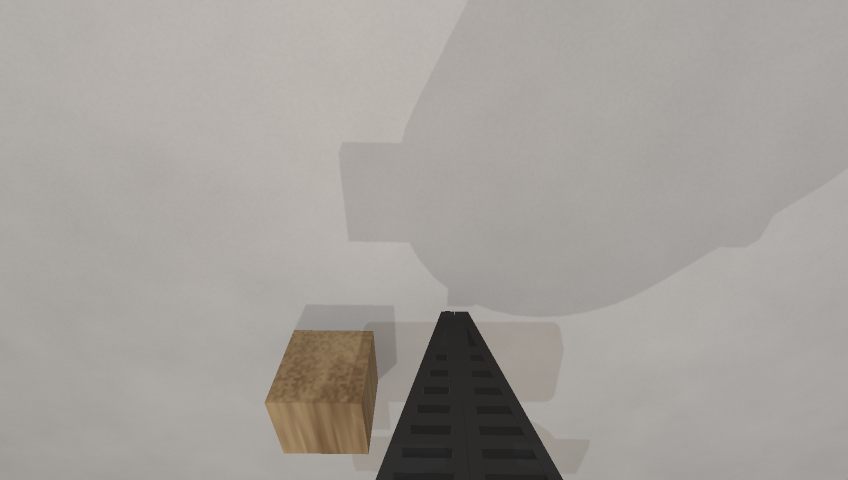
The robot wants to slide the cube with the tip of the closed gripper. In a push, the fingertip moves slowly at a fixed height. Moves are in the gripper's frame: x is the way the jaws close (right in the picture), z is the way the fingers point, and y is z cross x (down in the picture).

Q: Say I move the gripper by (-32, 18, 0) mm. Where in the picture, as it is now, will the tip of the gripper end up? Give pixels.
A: (357, 357)

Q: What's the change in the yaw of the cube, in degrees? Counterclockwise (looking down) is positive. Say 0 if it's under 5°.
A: 23
